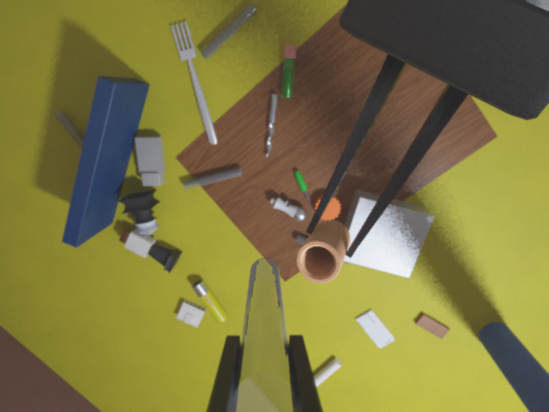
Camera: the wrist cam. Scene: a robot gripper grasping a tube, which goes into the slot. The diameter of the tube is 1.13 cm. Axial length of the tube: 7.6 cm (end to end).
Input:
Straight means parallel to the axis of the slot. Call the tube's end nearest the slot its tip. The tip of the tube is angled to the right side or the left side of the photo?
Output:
It is angled to the left side.
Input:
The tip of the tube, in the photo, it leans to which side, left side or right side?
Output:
left
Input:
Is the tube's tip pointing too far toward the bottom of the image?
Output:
Yes
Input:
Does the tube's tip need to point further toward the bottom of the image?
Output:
No
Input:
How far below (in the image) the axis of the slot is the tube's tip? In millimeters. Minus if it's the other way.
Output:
-4.3
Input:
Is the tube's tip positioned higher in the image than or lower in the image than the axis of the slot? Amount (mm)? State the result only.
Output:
4.3 mm higher
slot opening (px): (317, 262)
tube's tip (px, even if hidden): (264, 271)
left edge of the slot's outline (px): (302, 260)
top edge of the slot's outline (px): (318, 247)
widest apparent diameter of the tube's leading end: 26 px
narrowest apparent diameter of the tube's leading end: 25 px
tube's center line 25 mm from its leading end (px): (264, 295)
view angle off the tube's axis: 18 degrees
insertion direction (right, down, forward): [0.31, -0.21, 0.93]
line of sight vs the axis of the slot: 24 degrees
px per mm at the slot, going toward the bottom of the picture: 2.1
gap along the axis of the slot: 26.4 mm
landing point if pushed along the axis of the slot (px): (284, 249)
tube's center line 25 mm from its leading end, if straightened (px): (238, 300)
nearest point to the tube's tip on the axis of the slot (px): (304, 287)
